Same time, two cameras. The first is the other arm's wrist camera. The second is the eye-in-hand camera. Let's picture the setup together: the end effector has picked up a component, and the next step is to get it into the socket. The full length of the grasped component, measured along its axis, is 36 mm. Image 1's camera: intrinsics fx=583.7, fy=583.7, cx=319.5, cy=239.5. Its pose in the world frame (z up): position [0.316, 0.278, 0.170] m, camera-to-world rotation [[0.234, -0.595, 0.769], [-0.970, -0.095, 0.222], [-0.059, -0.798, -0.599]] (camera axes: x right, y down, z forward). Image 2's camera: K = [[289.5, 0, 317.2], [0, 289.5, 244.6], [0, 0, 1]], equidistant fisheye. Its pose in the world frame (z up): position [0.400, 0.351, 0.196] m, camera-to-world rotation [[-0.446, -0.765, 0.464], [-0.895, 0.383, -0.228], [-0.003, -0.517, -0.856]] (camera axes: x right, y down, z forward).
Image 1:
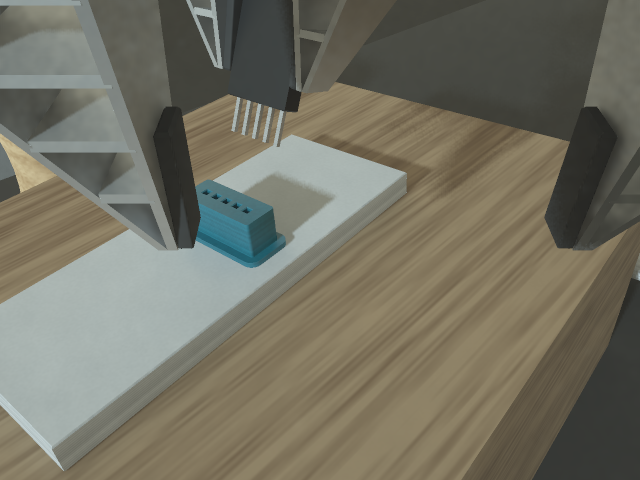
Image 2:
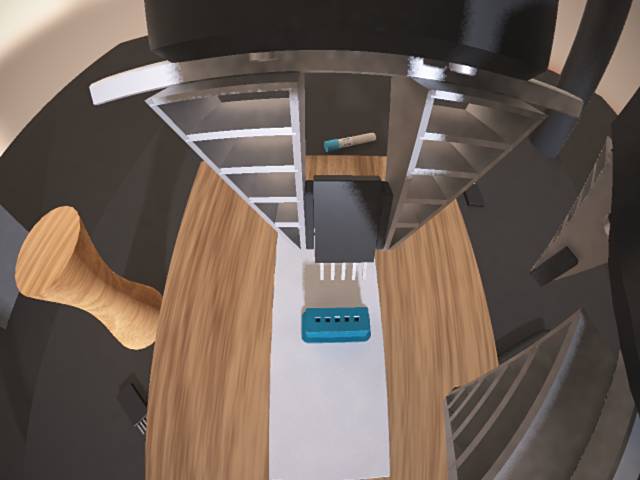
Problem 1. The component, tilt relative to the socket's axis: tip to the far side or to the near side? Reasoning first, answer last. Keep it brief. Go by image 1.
If it were straight, the component would be seen about 64° from end-on
It's seen about 81° from end-on
Its top leans 81 - 64 = 17° to the far side, so its tip points to the near side
Final answer: Near side

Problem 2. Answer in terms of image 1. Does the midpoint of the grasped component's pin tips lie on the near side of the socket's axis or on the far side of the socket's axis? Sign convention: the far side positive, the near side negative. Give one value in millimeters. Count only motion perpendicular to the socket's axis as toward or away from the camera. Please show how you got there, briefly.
Image 1: tip at [254, 138], socket at [226, 200]
Image 2: tip at [342, 279], socket at [337, 319]
Let g be the gap along the axis, d the offset away from image 1's camera, and s the offset to the right in image 1
s ≈ 9.0 mm
In image 1 it looks 13.2 mm out along the axis: 0.85 g + 0.53 d - 0.02 s = 13.2
In image 2 it looks -1.0 mm across the axis (right is positive): -0.9 d + 0.44 s = -1.0
Solving: g = 12.3 mm, d = 5.5 mm
Final answer: 5.5

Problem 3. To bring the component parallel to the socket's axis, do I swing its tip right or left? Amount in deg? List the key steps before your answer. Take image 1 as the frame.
Tip at [254, 138]
20 mm back along its center line: [271, 51]
If it were straight, that would be at [243, 54]
The difference has a component of 29.5 px right
At about 4.55 px/mm, that's 29.5 / 4.55 = 6.5 mm
Its top leans asin(6.5 / 20) = 19° that way, so its tip points left
Final answer: 19° right

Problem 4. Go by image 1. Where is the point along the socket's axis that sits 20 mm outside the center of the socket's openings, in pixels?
[212, 123]

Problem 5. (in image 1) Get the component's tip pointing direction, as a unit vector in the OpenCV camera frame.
[-0.21, 0.93, 0.29]

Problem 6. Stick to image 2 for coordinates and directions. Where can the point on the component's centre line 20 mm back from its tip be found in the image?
[345, 227]

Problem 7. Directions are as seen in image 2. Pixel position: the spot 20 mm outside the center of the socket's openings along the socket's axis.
[341, 300]

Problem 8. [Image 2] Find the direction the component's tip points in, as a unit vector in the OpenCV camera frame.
[0.01, 0.83, 0.56]

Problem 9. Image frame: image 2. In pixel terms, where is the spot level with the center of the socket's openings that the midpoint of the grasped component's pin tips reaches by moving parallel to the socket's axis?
[340, 292]

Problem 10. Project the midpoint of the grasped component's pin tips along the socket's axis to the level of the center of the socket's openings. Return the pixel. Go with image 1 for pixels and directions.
[261, 183]
